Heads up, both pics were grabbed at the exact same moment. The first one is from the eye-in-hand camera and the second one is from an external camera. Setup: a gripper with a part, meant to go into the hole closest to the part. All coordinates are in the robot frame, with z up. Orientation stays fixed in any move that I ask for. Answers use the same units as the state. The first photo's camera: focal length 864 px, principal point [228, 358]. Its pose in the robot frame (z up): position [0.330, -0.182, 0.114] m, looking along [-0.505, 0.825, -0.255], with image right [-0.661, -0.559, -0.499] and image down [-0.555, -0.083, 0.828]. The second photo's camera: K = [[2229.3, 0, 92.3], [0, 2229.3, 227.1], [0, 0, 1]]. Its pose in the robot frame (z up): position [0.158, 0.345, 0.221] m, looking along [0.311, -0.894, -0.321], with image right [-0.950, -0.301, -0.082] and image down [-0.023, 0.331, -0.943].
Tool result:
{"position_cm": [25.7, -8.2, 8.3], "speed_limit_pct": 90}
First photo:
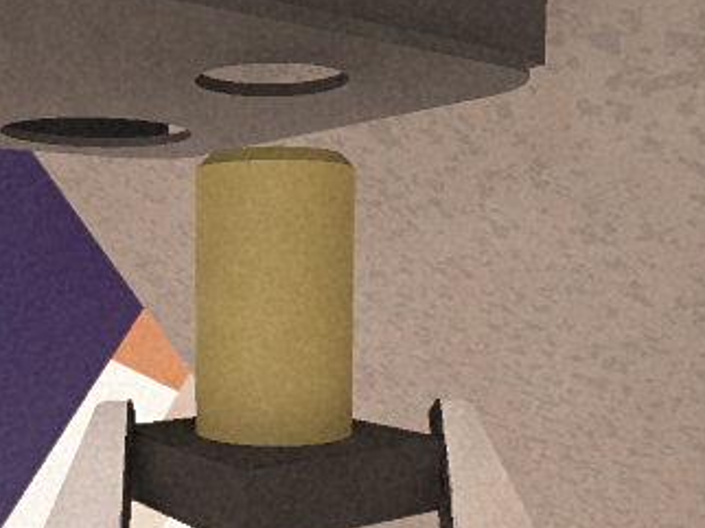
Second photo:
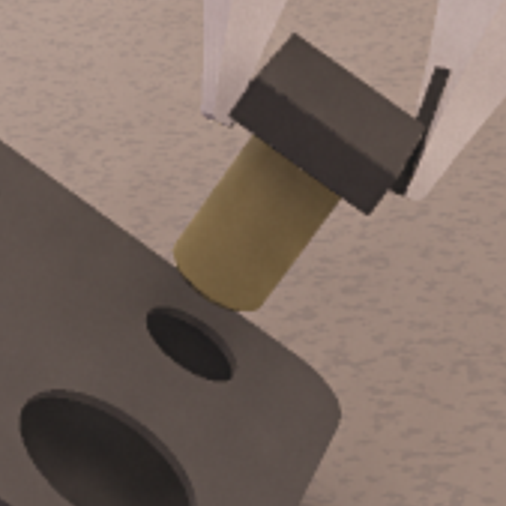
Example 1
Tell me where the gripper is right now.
[25.7, -8.2, 8.3]
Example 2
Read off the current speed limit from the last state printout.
90%
